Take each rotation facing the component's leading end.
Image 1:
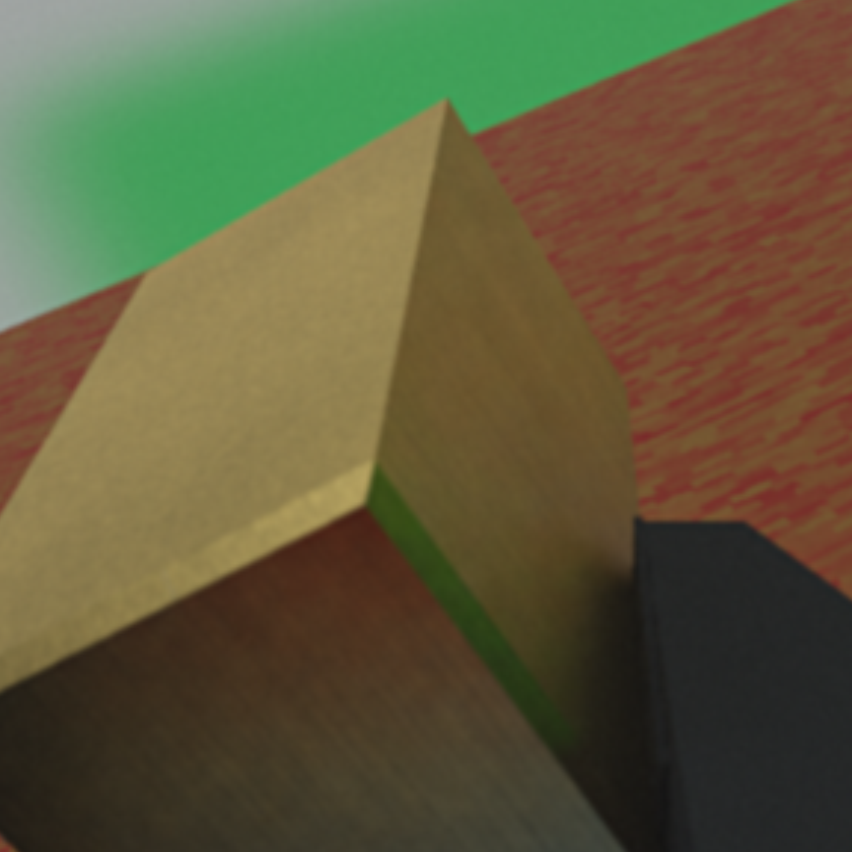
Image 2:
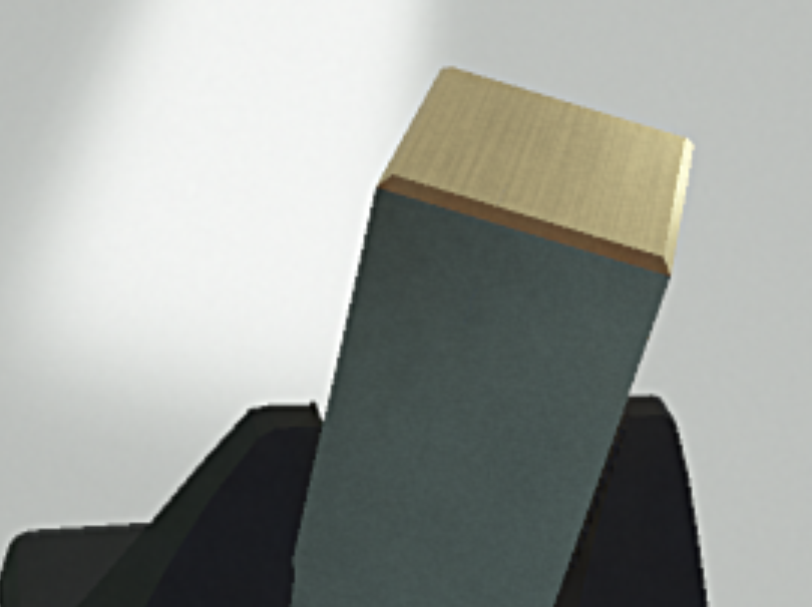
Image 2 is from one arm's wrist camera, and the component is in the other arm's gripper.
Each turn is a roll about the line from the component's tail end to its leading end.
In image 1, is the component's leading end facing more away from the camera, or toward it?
away
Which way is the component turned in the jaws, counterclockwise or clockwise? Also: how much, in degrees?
clockwise, 29.6 degrees
